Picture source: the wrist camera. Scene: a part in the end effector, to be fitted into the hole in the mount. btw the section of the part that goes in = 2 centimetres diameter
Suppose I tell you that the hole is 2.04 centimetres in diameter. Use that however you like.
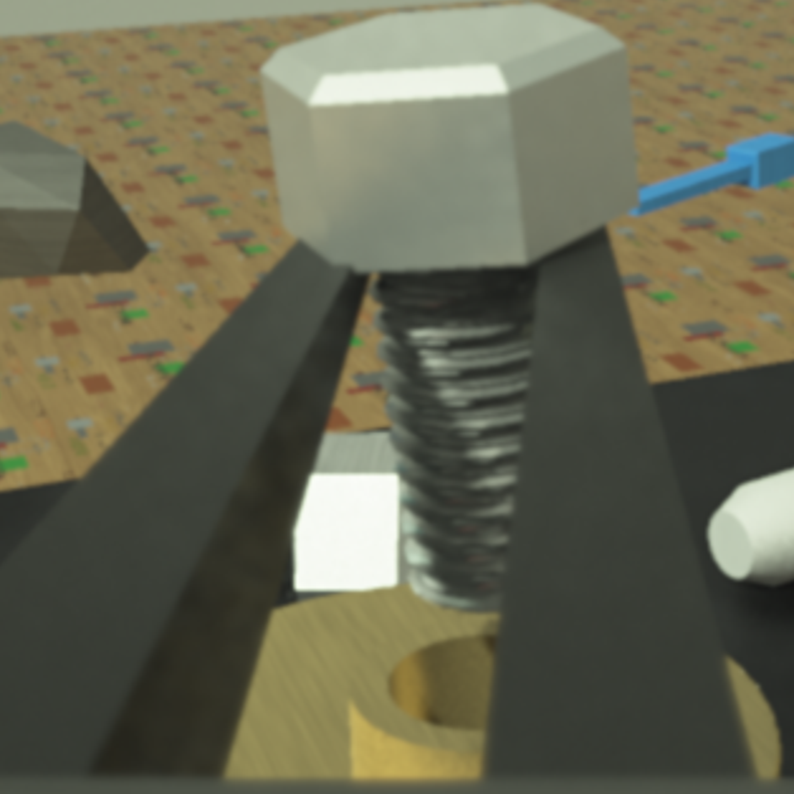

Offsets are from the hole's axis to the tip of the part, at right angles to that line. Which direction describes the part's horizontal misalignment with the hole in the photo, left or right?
Right

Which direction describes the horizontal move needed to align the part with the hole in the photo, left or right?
Left

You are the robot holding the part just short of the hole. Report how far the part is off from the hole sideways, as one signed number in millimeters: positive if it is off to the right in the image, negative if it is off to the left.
+2.3 mm

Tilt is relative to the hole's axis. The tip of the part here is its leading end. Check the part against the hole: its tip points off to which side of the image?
Right

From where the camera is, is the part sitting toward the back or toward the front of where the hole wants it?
front

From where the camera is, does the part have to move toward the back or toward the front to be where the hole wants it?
back

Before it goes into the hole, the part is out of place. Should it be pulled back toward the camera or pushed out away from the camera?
Pushed out
